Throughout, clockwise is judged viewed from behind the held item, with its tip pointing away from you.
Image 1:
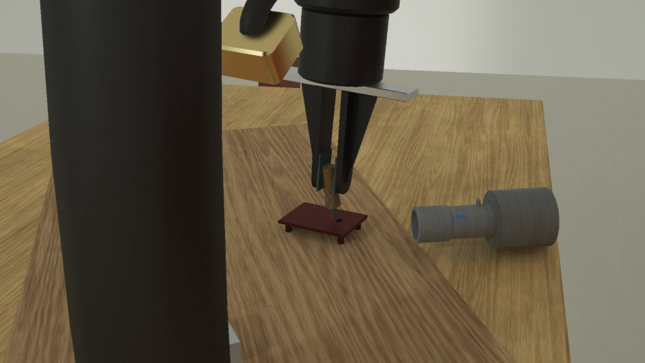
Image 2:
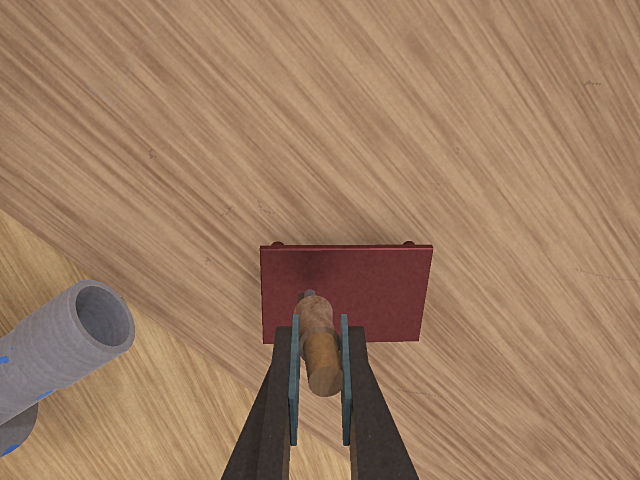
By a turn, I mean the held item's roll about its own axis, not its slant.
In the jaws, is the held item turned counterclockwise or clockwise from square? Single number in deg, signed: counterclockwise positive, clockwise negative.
1
